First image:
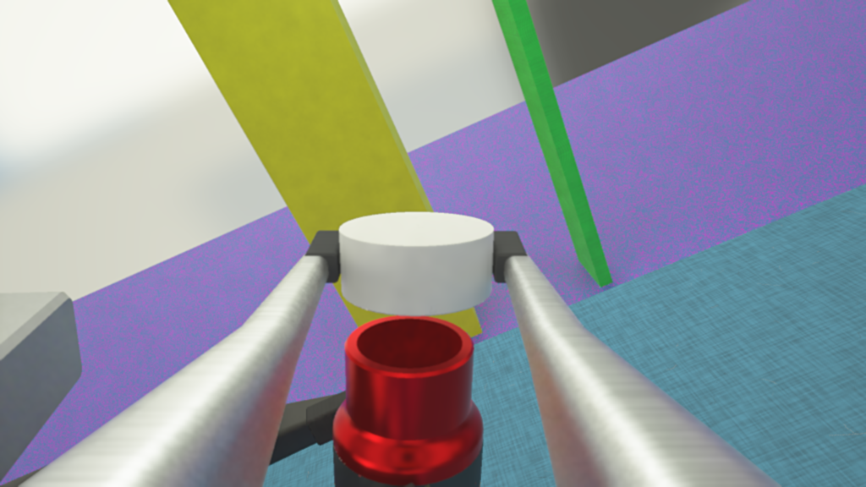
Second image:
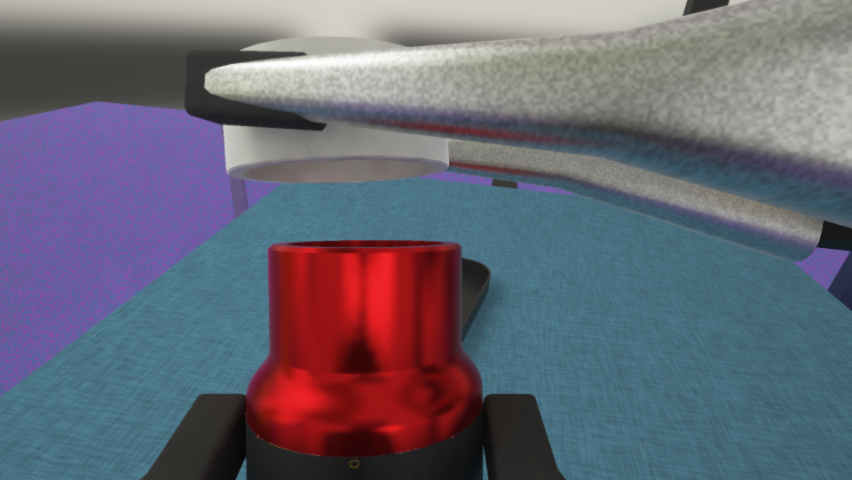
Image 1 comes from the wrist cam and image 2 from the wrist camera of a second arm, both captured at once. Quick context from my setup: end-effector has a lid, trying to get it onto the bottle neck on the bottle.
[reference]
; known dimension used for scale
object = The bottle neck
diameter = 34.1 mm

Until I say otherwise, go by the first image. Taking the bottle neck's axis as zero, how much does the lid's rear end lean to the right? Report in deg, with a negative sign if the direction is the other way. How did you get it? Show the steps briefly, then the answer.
Leading end at (417, 288)
10 mm back along its center line: (416, 252)
If it were straight, that would be at (417, 252)
The difference has a component of 0.7 px to the left
At about 3.83 px/mm, that's 0.7 / 3.83 = 0.2 mm
Its rear end leans asin(0.2 / 10) = 1° that way, so its leading end points to the right
Answer: -1
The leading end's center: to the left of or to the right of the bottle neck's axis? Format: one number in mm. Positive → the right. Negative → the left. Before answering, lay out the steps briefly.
Leading end at (417, 288), bottle neck at (409, 341)
Gap along the axis ≈ 12.8 mm
Pushed straight on, it lands at (416, 331)
Its miss has a component of 6.3 px to the right
Scale that way ≈ 3.73 px/mm
Offset = 6.3 / 3.73 = 1.7 mm
Answer: 1.7
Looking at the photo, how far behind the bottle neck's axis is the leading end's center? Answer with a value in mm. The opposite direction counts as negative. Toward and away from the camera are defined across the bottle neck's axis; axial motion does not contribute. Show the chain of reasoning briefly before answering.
The first image: leading end at (417, 288), bottle neck at (409, 341)
The second image: leading end at (343, 173), bottle neck at (367, 243)
Let g be the gap along the axis, d the offset away from the first image's camera, and s the offset to the right in the first image
s ≈ 1.7 mm
In the first image it looks 13.8 mm out along the axis: 0.89 g + 0.46 d = 13.8
In the second image it looks -4.5 mm across the axis (right is positive): -0.95 d + 0.32 s = -4.5
Solving: g = 12.8 mm, d = 5.3 mm
Answer: 5.3
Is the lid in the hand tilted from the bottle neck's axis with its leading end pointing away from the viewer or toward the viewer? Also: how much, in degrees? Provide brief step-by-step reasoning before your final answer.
Leading end at (417, 288)
10 mm back along its center line: (416, 252)
If it were straight, that would be at (417, 252)
The difference has a component of 0.6 px away from the viewer
At about 1.18 px/mm, that's 0.6 / 1.18 = 0.5 mm
Its rear end leans asin(0.5 / 10) = 3° that way, so its leading end points toward the viewer
Answer: Toward, 3 deg
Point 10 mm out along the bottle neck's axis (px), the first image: (410, 306)
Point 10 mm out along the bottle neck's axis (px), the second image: (367, 187)
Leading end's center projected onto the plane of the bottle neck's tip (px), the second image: (343, 242)
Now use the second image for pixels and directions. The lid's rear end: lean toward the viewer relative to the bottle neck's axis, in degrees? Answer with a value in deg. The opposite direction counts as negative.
0
